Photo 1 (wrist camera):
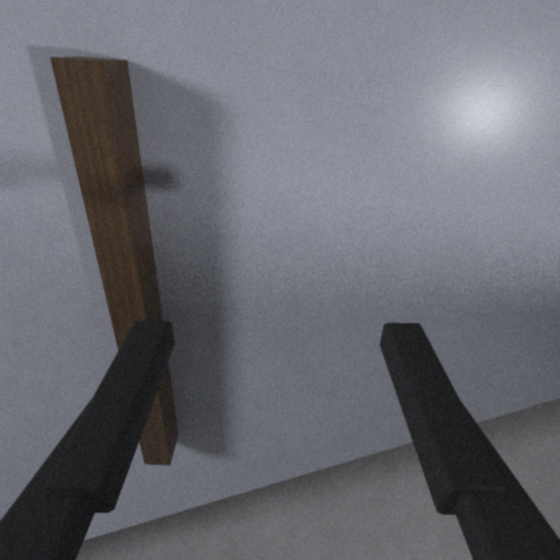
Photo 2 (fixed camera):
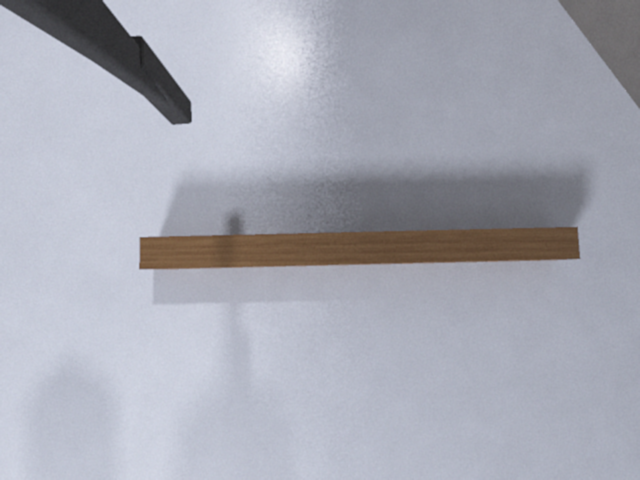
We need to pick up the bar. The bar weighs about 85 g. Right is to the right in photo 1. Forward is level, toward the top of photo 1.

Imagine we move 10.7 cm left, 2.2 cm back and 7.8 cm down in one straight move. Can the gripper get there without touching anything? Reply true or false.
true
